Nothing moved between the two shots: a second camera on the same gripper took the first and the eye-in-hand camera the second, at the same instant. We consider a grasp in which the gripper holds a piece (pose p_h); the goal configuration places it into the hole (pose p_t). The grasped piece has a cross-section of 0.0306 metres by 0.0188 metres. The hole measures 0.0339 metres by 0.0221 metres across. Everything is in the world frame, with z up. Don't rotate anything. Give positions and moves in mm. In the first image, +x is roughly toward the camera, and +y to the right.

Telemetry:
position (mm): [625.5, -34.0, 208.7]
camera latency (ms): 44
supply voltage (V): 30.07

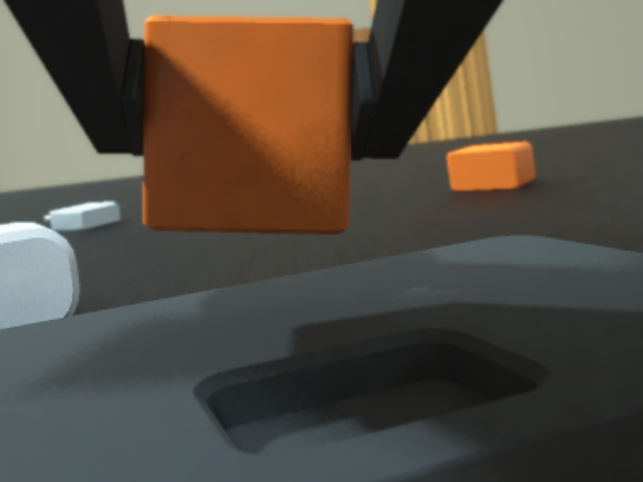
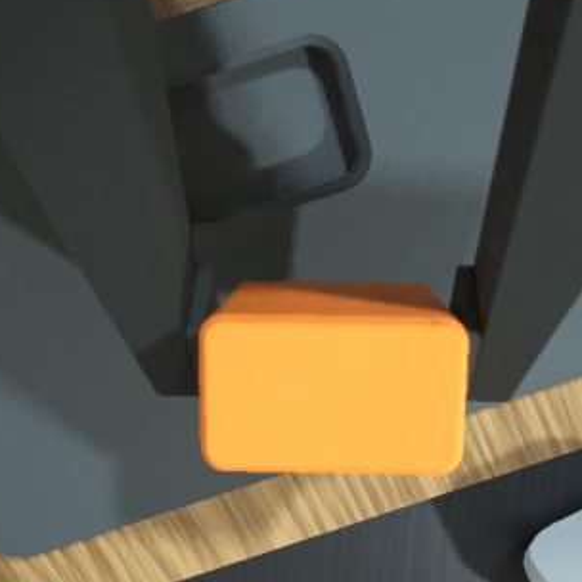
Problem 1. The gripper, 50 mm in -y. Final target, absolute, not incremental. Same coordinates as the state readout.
[625.5, -84.0, 208.7]
